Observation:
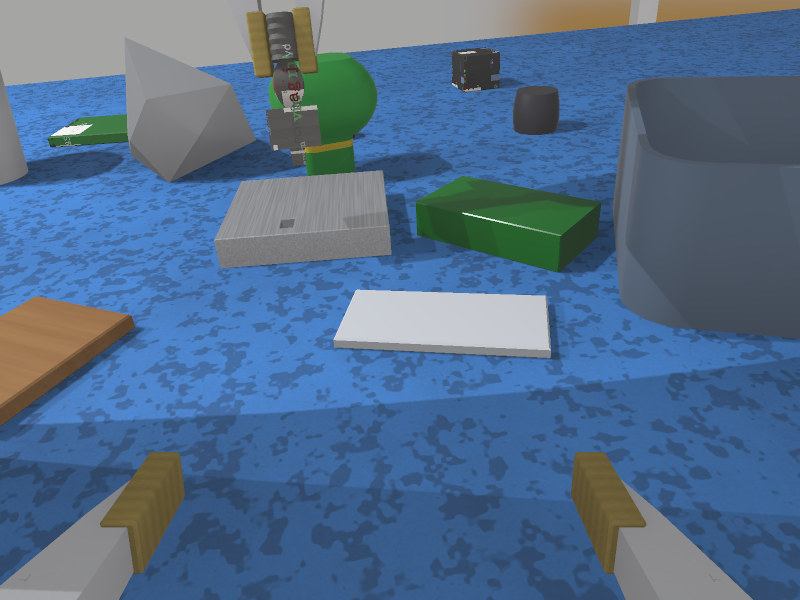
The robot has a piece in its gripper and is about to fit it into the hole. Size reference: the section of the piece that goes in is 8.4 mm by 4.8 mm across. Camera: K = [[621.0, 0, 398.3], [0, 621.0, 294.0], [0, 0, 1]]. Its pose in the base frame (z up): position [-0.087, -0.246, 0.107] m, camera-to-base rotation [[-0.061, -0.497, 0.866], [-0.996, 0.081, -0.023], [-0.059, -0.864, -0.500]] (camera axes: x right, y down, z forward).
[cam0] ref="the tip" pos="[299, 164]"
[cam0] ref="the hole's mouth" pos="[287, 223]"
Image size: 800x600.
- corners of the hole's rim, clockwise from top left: [281, 219], [294, 218], [293, 227], [279, 228]
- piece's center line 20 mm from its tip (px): [291, 106]
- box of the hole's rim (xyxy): [279, 218, 294, 228]
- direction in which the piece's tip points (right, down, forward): [0.09, 0.95, 0.30]
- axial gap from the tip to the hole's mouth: 25.4 mm
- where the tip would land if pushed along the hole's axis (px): [309, 229]
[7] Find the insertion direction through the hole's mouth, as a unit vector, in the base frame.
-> [0.00, 0.00, -1.00]
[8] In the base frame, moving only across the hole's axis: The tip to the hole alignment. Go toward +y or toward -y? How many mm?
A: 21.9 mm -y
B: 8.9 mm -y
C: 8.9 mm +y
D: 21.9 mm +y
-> C
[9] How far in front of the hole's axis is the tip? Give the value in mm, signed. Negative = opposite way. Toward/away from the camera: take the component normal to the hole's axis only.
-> +8.6
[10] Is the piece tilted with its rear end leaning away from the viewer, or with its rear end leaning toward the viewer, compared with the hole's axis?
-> away
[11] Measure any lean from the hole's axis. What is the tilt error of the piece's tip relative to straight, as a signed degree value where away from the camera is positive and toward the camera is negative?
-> -12.8°
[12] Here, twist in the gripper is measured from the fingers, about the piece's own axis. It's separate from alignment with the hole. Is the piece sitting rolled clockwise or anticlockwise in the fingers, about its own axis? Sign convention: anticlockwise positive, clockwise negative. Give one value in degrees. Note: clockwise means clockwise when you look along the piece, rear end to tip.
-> +4.9
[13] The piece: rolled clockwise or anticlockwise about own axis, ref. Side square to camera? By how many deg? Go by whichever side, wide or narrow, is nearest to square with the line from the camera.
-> 1.9° clockwise
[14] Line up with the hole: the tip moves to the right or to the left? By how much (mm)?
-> 7.8 mm left
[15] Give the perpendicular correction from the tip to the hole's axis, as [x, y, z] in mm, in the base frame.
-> [7.5, 8.9, 0.0]
